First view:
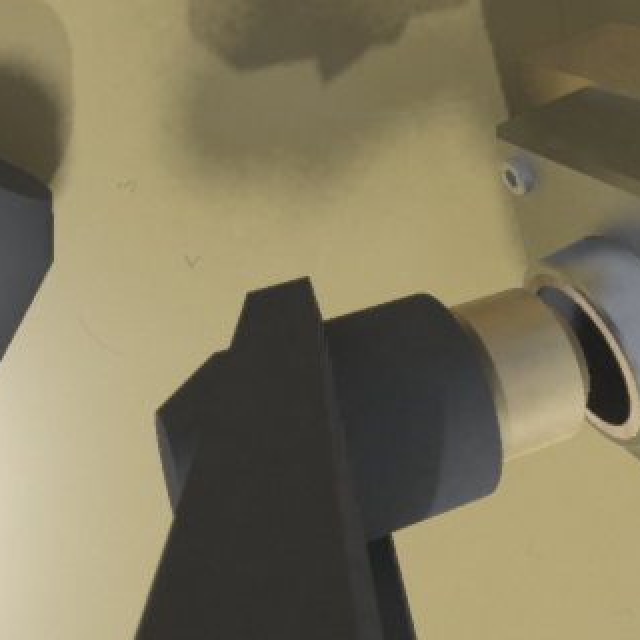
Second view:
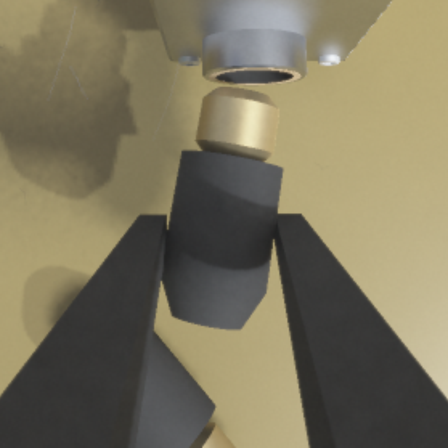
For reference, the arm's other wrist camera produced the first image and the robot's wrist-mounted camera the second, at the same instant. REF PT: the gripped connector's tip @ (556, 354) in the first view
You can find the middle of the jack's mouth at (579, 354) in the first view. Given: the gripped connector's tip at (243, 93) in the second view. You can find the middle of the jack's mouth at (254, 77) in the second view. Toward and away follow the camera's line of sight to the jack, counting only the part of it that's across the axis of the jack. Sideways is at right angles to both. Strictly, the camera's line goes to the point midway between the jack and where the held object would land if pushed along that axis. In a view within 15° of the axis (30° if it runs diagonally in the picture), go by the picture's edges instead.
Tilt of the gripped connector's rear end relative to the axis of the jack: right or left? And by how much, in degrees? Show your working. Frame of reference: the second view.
Leading end at (243, 93)
30 mm back along its center line: (219, 241)
If it were straight, that would be at (245, 243)
The difference has a component of 26.3 px left
At about 4.99 px/mm, that's 26.3 / 4.99 = 5.3 mm
Its rear end leans asin(5.3 / 30) = 10° that way, so its leading end points right
So: left, 10°
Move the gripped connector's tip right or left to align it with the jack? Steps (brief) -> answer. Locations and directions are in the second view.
Leading end at (243, 93), jack at (254, 77)
Gap along the axis ≈ 3.7 mm
Pushed straight in, it lands at (242, 75)
Its miss has a component of 11.9 px left
Scale that way ≈ 4.63 px/mm
Offset = 11.9 / 4.63 = 2.6 mm
So: right
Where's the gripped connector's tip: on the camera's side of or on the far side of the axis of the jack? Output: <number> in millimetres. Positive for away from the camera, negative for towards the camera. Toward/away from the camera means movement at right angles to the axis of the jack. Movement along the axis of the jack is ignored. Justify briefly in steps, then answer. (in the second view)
The second view: leading end at (243, 93), jack at (254, 77)
The first view: leading end at (556, 354), jack at (579, 354)
Let g be the gap along the axis, d the offset away from the second view's camera, and s the offset to the right in the second view
s ≈ -2.6 mm
In the second view it looks 3.4 mm out along the axis: 0.98 g + 0.18 d = 3.4
In the first view it looks -1.1 mm across the axis (down is positive): -0.6 d + 0.8 s = -1.1
Solving: g = 3.8 mm, d = -1.6 mm
So: -1.6
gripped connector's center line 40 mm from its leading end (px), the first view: (218, 468)
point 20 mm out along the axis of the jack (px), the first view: (433, 433)
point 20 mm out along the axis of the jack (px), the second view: (256, 172)
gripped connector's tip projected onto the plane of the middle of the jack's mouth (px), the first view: (583, 340)
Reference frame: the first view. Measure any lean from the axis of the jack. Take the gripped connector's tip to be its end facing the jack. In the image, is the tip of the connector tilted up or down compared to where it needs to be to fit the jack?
down
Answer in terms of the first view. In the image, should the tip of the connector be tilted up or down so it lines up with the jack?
up
